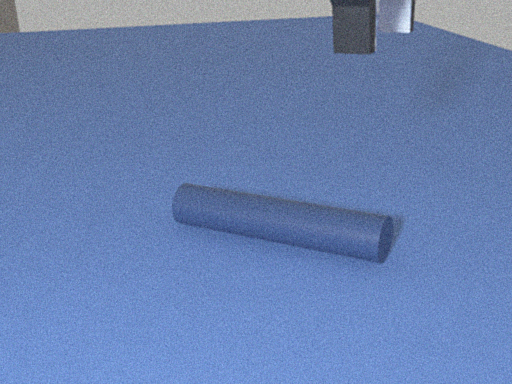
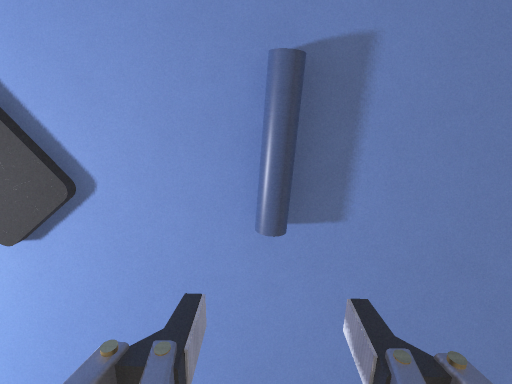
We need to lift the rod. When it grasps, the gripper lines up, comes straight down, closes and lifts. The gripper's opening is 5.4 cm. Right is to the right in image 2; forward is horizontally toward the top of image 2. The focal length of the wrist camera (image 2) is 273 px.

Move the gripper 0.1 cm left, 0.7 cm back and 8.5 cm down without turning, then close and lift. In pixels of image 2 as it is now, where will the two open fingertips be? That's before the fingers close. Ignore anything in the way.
(229, 233) and (306, 236)

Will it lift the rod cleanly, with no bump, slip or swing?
No

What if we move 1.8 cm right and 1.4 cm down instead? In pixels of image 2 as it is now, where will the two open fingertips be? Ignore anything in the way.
(254, 288) and (377, 292)

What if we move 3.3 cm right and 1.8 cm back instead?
(289, 348) and (423, 353)

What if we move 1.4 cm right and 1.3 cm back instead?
(243, 338) and (378, 343)

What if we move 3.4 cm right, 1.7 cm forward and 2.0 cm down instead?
(289, 247) and (413, 251)

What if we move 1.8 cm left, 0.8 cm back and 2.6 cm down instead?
(181, 286) and (290, 289)

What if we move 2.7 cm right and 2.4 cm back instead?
(273, 358) and (404, 363)

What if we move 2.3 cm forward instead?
(202, 257) and (350, 261)

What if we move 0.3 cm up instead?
(204, 314) and (346, 319)
